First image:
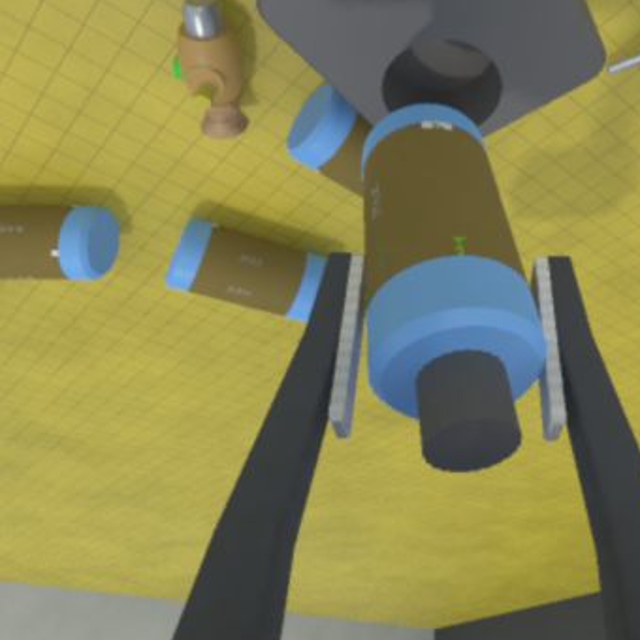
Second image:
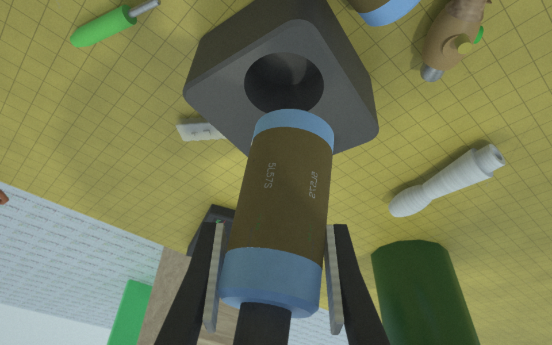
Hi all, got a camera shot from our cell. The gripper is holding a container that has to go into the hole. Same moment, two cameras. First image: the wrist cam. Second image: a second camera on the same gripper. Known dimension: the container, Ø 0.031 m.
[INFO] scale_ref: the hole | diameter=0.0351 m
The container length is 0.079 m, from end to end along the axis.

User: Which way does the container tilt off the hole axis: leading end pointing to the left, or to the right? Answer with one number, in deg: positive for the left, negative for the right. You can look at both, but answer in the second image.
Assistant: -5
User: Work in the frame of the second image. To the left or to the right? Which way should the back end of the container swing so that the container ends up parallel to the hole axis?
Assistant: right
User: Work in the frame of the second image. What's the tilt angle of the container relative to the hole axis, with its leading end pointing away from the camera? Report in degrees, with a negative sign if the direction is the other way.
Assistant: -8
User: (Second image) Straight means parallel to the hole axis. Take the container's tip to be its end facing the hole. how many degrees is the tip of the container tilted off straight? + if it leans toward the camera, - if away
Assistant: +8°
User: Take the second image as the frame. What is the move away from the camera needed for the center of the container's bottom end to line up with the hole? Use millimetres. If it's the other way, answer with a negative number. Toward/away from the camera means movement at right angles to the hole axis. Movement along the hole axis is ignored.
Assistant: -0.3
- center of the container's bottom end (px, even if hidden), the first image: [423, 152]
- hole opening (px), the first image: [442, 91]
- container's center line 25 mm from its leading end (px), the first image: [433, 216]
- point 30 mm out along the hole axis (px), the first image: [445, 162]
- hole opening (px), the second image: [283, 87]
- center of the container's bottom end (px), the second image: [294, 131]
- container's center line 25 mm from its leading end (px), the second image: [285, 187]
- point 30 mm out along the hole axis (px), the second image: [280, 137]
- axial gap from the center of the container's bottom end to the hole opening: 26.3 mm
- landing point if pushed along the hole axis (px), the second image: [296, 88]
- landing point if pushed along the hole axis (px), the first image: [422, 90]
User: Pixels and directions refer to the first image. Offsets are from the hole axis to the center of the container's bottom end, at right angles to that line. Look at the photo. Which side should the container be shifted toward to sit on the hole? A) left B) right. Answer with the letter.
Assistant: B
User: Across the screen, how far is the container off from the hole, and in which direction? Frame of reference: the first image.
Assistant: 5.6 mm to the left
